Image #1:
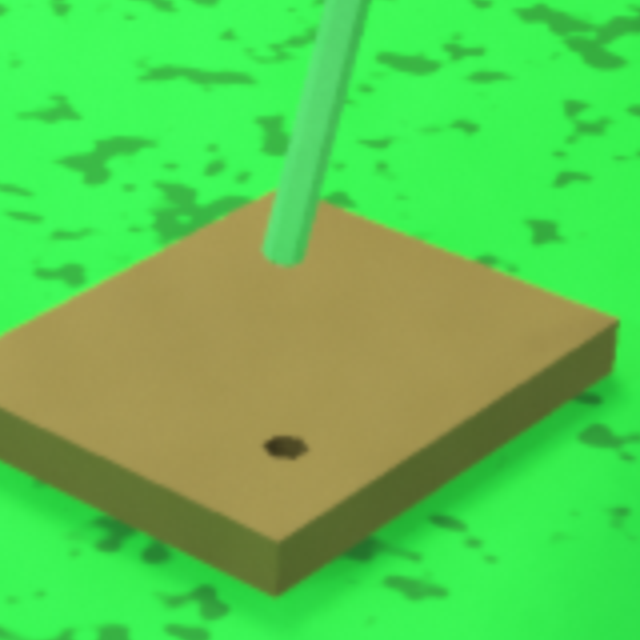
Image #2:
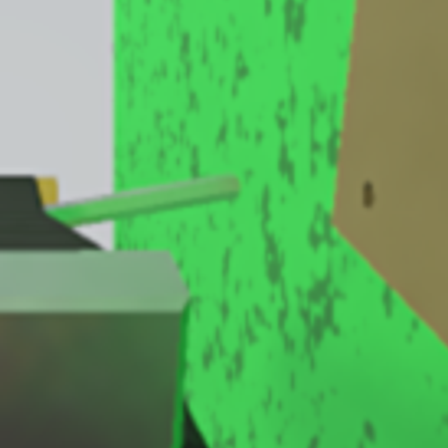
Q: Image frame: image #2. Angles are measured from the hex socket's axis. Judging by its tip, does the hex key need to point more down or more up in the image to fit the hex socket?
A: down

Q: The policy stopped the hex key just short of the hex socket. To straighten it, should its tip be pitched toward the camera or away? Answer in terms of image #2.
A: Its tip should be pitched toward the camera.

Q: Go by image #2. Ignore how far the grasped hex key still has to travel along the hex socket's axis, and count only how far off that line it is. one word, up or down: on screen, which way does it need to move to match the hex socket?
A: down

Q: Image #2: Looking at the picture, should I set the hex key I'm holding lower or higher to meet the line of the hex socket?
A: lower
